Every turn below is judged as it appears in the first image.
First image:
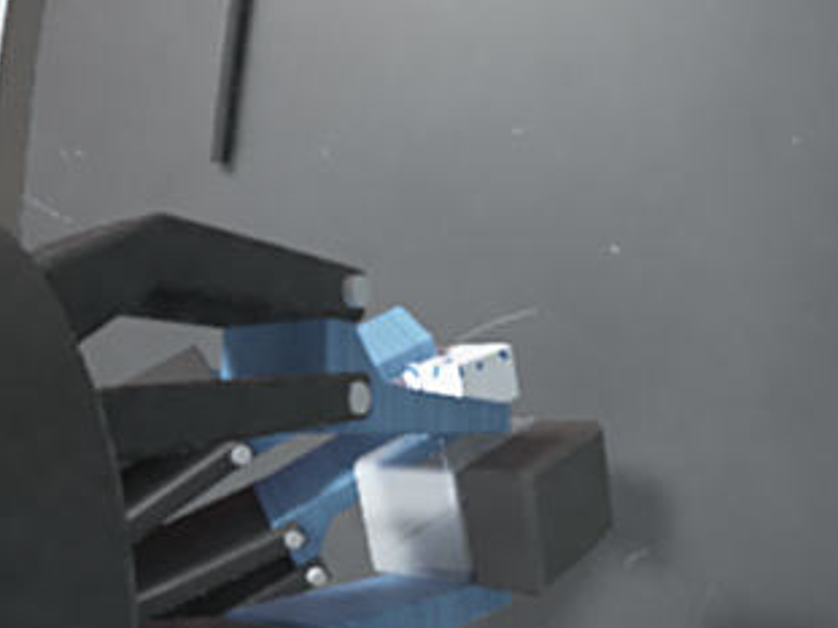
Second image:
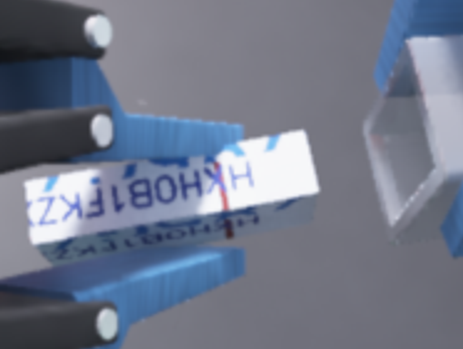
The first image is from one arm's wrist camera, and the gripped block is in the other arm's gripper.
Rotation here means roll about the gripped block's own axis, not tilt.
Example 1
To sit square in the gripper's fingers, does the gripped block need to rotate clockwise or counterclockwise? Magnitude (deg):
24° counterclockwise
